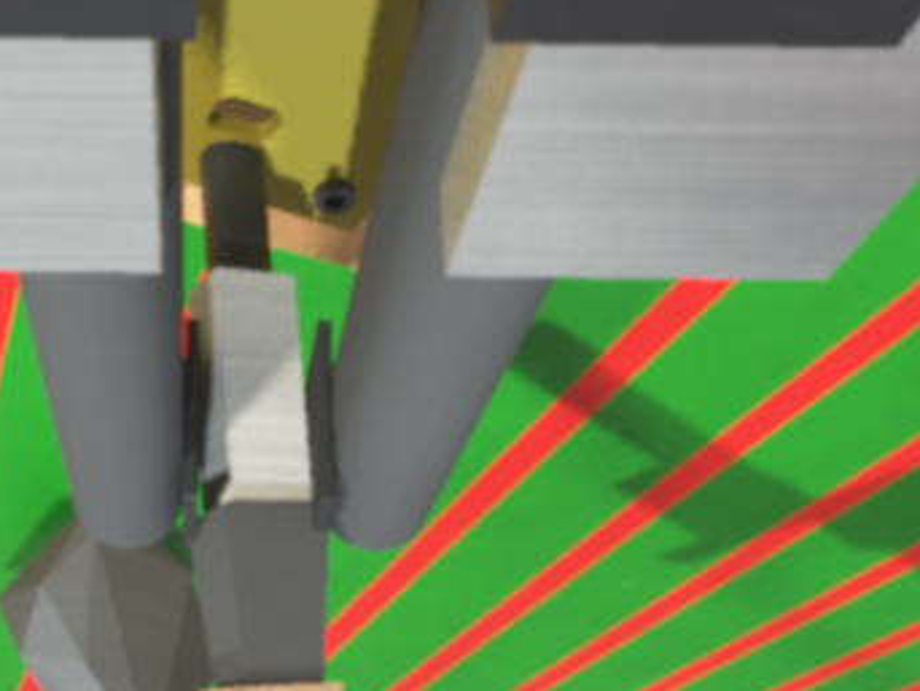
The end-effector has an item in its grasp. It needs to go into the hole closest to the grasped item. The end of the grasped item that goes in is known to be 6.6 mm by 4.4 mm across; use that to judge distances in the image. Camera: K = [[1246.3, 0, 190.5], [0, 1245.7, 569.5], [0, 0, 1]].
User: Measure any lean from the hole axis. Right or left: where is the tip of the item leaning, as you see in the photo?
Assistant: left
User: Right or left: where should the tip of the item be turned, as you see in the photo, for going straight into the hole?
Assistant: right
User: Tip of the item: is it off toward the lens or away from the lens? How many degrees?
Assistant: Toward the lens, 16°
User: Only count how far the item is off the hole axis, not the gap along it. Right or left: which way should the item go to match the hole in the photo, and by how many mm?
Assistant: Right, 1.5 mm
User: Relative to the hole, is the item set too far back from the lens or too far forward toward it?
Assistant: Too far back from the lens, 3.4 mm.
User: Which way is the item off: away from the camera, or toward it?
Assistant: away
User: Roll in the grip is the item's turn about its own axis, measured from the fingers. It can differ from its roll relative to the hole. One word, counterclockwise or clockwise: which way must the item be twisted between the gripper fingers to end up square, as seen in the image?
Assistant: counterclockwise
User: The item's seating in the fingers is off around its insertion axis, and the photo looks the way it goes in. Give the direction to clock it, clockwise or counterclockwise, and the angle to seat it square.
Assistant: counterclockwise, 24°
